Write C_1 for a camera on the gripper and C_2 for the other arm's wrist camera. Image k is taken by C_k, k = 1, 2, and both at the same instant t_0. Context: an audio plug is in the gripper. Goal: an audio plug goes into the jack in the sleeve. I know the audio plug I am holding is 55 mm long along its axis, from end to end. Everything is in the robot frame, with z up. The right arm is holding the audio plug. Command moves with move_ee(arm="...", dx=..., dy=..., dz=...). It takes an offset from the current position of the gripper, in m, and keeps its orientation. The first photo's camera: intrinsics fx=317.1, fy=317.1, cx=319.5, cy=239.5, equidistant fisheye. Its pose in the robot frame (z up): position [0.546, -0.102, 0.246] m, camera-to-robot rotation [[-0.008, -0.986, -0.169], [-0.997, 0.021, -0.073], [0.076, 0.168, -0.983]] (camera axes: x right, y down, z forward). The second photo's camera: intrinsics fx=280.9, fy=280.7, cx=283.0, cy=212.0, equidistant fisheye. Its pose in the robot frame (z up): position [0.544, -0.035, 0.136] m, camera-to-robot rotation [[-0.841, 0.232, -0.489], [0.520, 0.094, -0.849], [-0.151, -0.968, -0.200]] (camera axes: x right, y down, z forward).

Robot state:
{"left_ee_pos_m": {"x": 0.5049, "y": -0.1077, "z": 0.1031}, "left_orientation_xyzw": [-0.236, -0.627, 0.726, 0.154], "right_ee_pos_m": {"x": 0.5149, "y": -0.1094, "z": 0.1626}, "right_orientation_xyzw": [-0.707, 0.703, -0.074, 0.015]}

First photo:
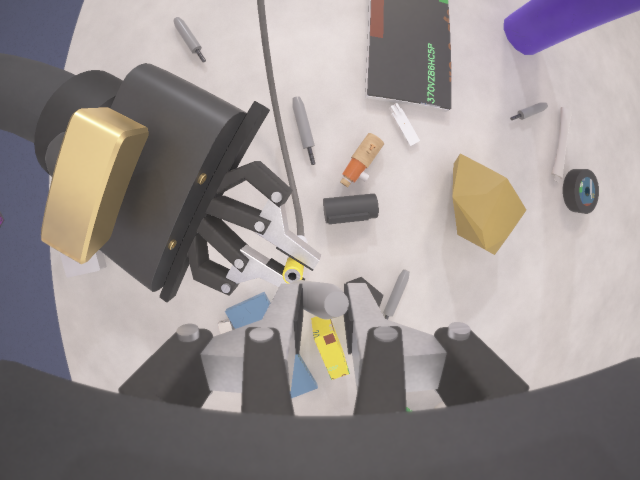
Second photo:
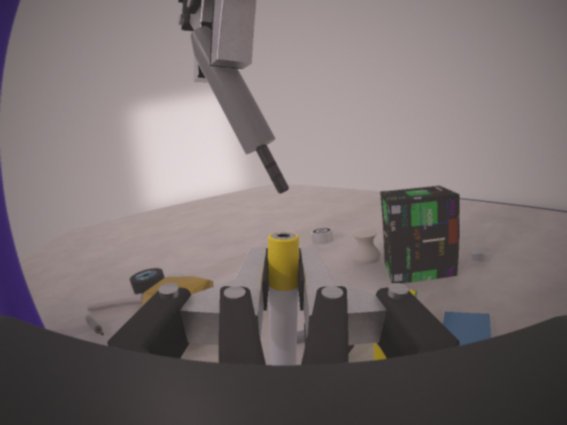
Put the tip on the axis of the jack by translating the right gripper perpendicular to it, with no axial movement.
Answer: move_ee(arm="right", dx=0.0009, dy=0.0010, dz=0.0000)
